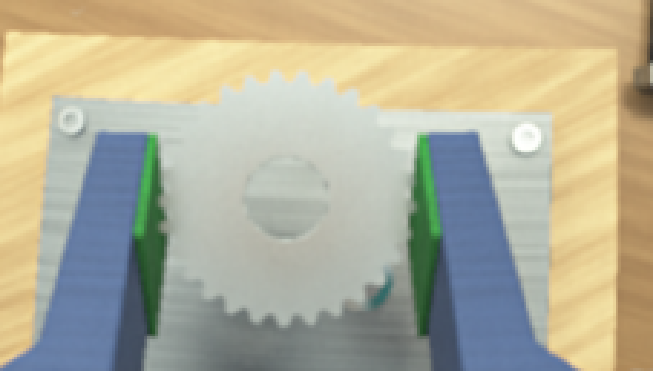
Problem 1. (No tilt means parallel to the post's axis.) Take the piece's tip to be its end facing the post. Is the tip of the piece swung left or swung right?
It's swung left.
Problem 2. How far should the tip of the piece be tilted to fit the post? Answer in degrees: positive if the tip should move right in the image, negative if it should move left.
+6°
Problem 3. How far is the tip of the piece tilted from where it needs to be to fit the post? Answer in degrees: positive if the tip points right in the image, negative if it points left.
-6°
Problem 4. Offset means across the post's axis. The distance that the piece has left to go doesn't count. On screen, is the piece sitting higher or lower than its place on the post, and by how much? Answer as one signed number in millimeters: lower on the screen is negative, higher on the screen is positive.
+13.7 mm
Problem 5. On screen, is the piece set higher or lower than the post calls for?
higher
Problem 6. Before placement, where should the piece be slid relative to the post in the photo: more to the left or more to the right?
It should be slid more to the right.
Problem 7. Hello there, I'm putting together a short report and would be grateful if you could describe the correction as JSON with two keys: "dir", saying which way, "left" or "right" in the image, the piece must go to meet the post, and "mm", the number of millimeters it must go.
{"dir": "right", "mm": 11.0}
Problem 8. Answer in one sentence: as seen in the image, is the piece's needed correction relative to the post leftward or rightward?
Its needed correction is rightward.
